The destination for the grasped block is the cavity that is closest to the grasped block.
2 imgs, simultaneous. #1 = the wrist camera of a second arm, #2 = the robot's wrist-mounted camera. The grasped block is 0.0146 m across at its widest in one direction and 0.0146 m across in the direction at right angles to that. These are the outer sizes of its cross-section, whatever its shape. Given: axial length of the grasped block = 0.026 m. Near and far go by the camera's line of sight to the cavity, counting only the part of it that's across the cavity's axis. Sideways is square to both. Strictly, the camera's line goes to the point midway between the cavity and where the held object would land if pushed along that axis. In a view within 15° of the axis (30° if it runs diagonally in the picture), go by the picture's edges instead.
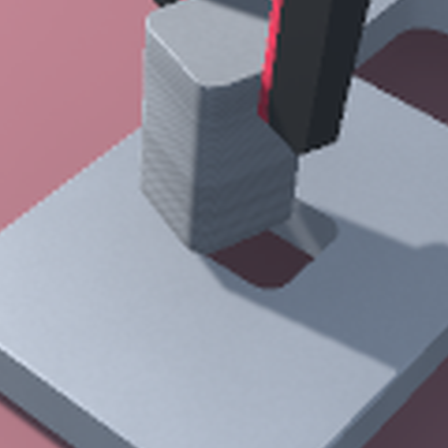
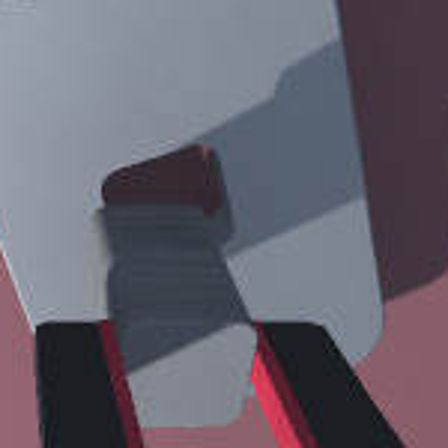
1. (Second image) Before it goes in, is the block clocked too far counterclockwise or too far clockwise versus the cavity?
clockwise
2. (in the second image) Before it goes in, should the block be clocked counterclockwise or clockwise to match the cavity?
counterclockwise
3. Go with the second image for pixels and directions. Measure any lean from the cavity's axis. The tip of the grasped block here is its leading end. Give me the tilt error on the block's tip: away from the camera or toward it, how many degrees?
Toward the camera, 3°
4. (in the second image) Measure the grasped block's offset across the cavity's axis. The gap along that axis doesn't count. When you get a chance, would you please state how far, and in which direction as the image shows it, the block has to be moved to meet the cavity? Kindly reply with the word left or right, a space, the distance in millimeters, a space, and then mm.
right 5 mm
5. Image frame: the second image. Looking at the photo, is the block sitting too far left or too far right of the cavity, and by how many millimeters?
Too far left, 5 mm
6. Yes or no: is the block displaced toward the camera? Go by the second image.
No
